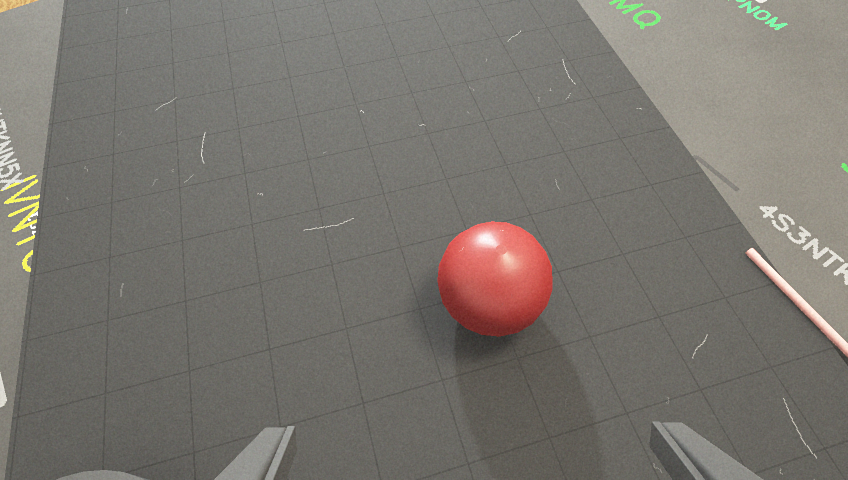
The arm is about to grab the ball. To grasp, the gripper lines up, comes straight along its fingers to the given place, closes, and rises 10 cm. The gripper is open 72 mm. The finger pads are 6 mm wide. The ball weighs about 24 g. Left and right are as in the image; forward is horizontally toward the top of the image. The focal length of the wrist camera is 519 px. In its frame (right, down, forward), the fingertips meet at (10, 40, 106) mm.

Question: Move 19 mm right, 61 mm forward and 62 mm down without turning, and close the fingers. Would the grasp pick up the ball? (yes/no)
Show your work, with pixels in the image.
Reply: Open fingertips: (405, 297) and (601, 295)
Their height above the table: 21 mm
Way in: clear.
The fingers overlap it by 16 mm from their tips.
Width at the pads: 40 mm
Once gripped, the pads press on it about 20° from head-on.
Weight: about 24 g
Center of mass: (494, 278)
The pads can hold that.
Answer: yes

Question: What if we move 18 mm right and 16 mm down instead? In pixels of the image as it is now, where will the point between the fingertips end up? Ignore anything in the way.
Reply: (546, 449)

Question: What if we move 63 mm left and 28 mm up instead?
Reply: (86, 398)

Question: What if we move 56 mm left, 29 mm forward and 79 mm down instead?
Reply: (299, 398)

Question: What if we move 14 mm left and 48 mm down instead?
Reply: (410, 470)
